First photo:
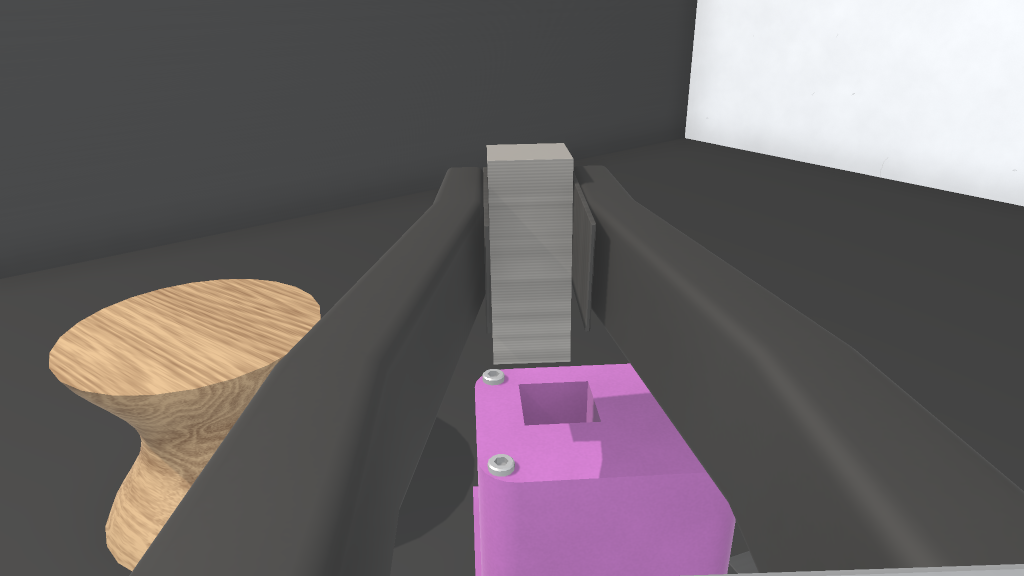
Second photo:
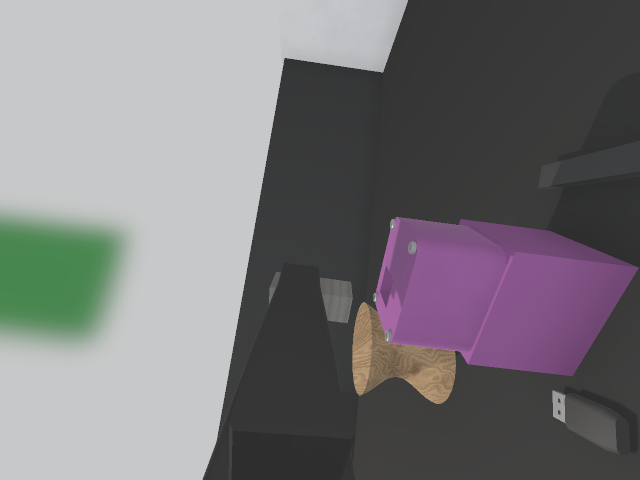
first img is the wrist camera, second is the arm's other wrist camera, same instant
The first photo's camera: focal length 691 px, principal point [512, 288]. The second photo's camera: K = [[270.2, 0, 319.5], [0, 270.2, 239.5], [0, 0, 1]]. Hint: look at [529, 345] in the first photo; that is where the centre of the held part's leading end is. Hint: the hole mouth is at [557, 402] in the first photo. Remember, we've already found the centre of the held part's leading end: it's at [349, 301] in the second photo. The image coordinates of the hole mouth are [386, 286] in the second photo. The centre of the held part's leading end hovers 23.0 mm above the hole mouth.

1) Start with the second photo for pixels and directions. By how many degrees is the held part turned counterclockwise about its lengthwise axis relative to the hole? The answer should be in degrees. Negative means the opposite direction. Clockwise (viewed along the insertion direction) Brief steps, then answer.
Across its tip, its midline runs from [347, 313] to [351, 289]
Matched to the hole, that would run from [347, 314] to [351, 289]
So it's rolled about 2° clockwise
Answer: -2

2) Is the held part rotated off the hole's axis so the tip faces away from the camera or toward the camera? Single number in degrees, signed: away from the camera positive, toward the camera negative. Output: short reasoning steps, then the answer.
If it were straight, the held part would be seen about 81° from end-on
It's seen about 82° from end-on
Its back end leans 82 - 81 = 1° away from the camera, so its tip points toward the camera
Answer: -1

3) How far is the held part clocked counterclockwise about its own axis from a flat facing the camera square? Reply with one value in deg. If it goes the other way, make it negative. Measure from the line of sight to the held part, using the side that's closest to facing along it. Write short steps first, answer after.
Across its tip, its midline runs from [347, 313] to [351, 289]
Square to the camera, that would run from [347, 316] to [350, 287]
So it's rolled about 34° clockwise
Answer: -34

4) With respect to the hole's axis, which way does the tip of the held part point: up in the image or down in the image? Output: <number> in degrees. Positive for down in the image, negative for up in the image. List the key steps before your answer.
Tip at [349, 301]
30 mm back along its center line: [300, 295]
If it were straight, that would be at [300, 296]
The difference has a component of 0.6 px up in the image
At about 1.68 px/mm, that's 0.6 / 1.68 = 0.4 mm
Its back end leans asin(0.4 / 30) = 1° that way, so its tip points down in the image
Answer: 1

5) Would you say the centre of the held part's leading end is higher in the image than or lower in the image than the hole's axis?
lower

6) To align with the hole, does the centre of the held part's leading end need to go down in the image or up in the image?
up

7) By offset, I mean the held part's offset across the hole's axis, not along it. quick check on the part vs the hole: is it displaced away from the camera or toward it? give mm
toward the camera, 3.8 mm

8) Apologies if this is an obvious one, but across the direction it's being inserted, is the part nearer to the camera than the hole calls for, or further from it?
nearer
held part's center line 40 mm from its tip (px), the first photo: [528, 185]
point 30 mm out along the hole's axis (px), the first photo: [560, 302]
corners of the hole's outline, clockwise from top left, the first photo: [518, 384], [588, 381], [601, 421], [524, 425]
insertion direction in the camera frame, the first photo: [0.01, 0.91, 0.41]
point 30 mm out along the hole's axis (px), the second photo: [339, 280]
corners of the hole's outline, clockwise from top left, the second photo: [386, 265], [393, 280], [386, 308], [379, 291]
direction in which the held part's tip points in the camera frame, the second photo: [0.99, 0.13, 0.00]
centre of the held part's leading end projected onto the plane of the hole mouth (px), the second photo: [386, 306]
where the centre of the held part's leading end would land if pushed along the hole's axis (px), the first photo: [529, 424]

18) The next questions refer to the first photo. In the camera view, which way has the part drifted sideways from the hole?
To the left

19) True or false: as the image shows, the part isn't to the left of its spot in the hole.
False
